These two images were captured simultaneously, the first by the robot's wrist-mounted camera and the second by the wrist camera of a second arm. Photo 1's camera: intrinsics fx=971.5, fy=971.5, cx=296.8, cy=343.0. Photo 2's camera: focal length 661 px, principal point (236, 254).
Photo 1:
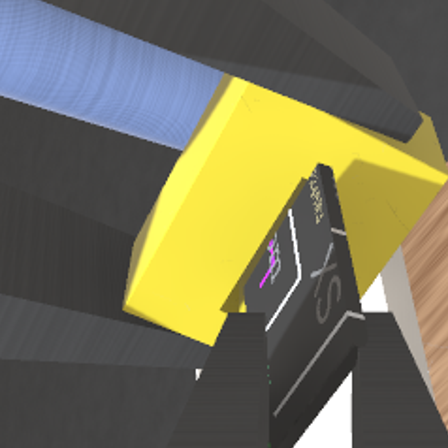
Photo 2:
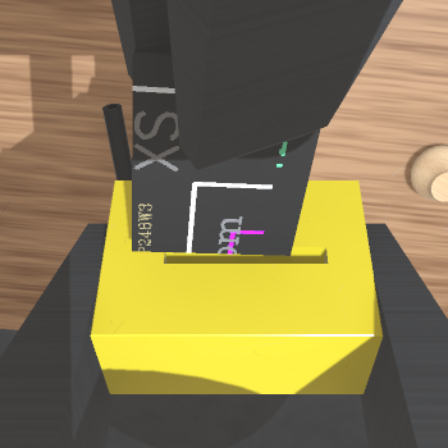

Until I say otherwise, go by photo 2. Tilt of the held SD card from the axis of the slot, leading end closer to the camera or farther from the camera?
closer

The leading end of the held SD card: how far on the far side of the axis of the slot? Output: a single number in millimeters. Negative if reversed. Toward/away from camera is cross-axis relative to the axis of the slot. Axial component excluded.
0

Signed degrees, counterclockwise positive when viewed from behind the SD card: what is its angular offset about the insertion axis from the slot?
+4

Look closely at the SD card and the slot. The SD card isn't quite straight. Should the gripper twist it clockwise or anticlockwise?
clockwise

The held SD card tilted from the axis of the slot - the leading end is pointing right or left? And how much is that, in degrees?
left, 7°

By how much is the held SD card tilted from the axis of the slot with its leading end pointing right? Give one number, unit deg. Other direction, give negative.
-7

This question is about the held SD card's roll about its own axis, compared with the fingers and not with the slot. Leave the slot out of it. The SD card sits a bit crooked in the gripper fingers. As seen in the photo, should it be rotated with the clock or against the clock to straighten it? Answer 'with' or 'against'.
against

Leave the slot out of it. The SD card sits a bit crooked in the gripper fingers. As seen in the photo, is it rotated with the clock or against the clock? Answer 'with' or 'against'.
with

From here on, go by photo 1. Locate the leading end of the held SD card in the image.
(285, 229)

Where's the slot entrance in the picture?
(268, 251)

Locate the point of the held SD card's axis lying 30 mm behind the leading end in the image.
(310, 398)

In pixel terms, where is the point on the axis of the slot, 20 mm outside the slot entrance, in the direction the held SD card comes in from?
(271, 337)

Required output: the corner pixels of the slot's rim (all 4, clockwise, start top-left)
(302, 177), (322, 186), (238, 318), (219, 310)

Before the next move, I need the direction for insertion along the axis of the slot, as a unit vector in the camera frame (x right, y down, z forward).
[-0.04, -0.62, 0.78]

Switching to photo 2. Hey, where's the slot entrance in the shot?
(245, 255)

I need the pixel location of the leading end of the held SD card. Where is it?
(211, 249)

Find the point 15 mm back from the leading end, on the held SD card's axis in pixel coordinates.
(221, 170)

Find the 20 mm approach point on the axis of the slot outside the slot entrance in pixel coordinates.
(247, 161)

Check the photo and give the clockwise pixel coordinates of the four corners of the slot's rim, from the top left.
(165, 247), (326, 247), (328, 263), (163, 263)

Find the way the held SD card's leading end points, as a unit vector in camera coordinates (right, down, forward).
[-0.11, 0.71, 0.69]

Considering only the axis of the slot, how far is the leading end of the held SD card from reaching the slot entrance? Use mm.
2 mm

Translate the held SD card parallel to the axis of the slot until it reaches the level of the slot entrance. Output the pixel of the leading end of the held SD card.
(212, 256)

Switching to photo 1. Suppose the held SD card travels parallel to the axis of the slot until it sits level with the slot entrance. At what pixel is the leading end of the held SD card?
(284, 223)

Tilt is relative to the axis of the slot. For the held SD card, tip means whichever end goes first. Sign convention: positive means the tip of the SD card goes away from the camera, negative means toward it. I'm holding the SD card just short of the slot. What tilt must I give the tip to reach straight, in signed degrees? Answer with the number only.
10

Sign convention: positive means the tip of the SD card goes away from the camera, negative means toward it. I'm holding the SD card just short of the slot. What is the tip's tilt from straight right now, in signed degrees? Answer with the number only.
-10

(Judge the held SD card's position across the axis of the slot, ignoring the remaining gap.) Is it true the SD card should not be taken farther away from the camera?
No

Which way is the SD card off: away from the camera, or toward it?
toward
